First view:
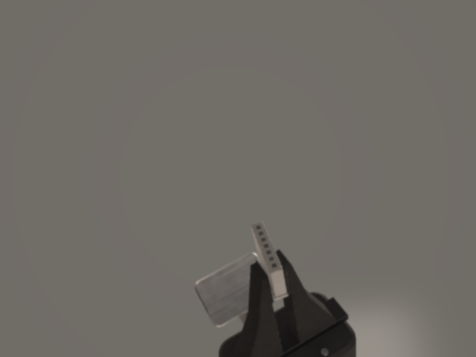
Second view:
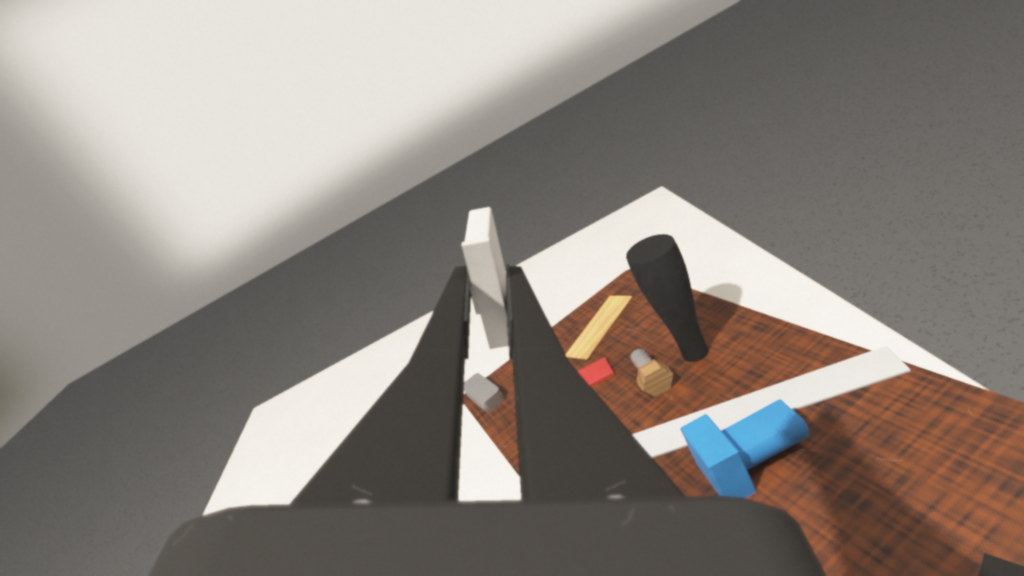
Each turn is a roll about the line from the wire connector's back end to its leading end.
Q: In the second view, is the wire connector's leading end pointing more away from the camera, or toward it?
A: away
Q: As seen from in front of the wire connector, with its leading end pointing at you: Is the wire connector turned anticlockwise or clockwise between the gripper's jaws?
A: clockwise
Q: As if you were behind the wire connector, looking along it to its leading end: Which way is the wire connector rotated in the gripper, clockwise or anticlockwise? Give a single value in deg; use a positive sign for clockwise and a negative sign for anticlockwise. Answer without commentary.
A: -12
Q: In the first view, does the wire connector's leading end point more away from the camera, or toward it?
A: toward
